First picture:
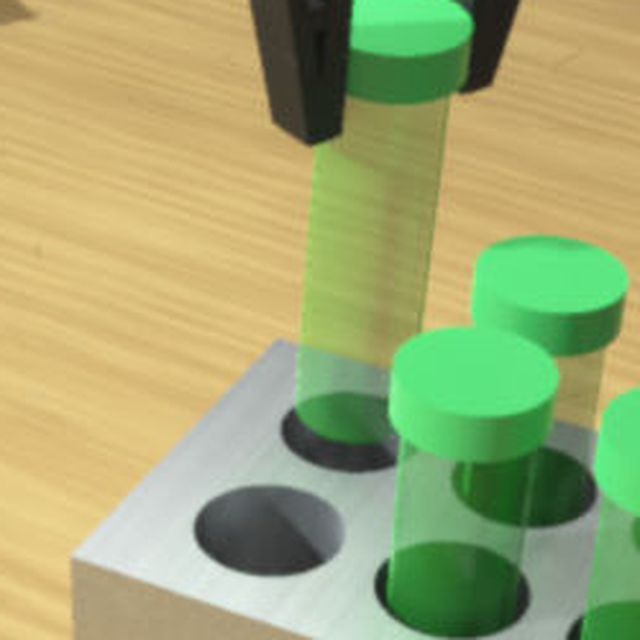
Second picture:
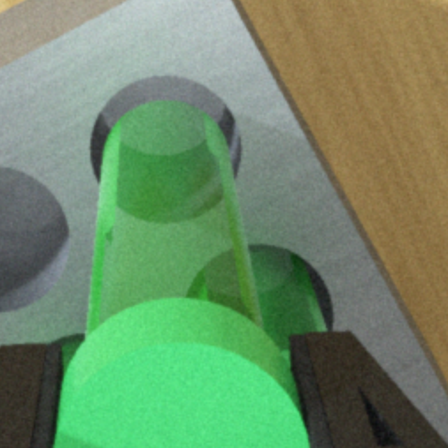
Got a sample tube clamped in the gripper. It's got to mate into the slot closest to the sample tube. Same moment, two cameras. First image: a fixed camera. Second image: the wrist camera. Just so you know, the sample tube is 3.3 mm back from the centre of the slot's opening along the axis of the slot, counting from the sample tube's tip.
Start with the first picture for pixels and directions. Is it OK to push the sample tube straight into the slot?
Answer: No. Tilt the sample tube's tail end 2° away from the camera, pivoting on its leading end. Then guide it straight in.
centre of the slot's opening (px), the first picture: [351, 431]
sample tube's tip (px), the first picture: [352, 412]
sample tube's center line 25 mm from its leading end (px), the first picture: [367, 262]
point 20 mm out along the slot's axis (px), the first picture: [359, 311]
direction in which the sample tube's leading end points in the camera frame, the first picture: [-0.07, 0.78, 0.62]
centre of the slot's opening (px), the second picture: [165, 149]
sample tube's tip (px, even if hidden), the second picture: [166, 158]
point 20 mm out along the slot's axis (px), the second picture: [169, 208]
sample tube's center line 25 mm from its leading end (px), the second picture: [170, 247]
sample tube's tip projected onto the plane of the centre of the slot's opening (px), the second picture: [165, 149]
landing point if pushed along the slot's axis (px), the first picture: [351, 431]

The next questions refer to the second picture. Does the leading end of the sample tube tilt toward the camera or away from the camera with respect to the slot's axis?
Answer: toward

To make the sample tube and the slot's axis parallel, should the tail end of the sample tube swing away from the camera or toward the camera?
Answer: toward
